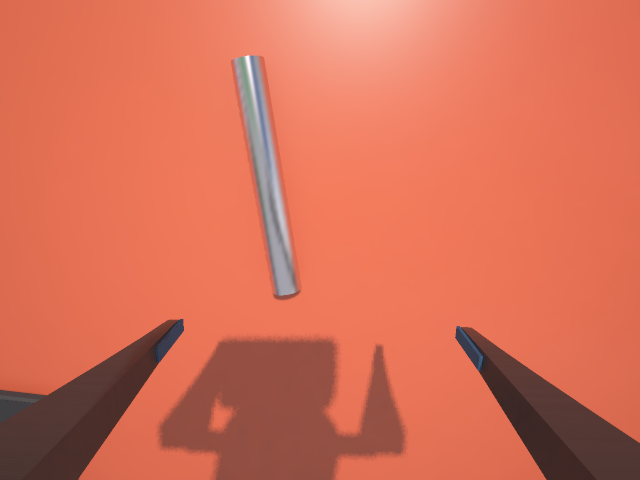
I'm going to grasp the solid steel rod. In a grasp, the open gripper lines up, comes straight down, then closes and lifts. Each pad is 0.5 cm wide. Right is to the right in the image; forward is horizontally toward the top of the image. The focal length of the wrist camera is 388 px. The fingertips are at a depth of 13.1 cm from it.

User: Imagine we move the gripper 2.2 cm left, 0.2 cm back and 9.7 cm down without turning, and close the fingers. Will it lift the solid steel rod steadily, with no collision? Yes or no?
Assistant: No

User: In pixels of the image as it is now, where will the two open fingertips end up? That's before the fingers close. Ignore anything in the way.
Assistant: (205, 254) and (363, 258)

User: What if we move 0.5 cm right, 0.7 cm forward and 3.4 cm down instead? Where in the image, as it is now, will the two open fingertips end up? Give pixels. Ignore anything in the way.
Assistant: (222, 274) and (442, 279)

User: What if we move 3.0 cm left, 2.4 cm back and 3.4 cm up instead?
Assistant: (35, 461) and (377, 470)

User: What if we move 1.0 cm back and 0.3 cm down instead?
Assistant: (189, 348) and (450, 354)

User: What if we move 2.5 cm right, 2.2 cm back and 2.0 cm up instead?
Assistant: (247, 420) and (554, 428)

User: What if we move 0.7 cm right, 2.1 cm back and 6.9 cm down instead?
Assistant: (246, 303) and (422, 308)

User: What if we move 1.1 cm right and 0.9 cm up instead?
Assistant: (207, 337) and (499, 345)

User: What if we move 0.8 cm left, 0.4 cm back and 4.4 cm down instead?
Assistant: (200, 289) and (404, 294)

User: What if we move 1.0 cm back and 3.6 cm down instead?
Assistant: (215, 309) and (426, 314)
